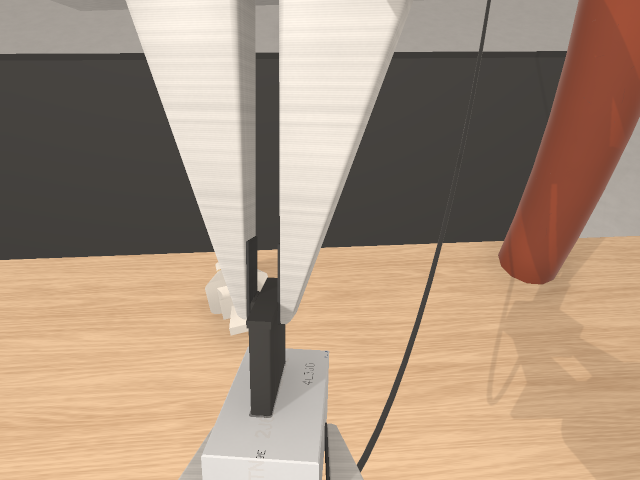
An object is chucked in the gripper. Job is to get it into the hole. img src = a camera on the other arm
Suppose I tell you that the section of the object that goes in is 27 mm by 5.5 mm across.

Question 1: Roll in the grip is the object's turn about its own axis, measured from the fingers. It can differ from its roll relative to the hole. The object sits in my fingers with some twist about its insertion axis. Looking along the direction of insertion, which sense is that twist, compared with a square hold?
Counterclockwise
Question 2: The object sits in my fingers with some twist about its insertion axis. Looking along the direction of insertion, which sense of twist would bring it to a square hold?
Clockwise
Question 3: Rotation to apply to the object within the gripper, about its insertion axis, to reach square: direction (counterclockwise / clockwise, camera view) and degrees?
clockwise, 9°
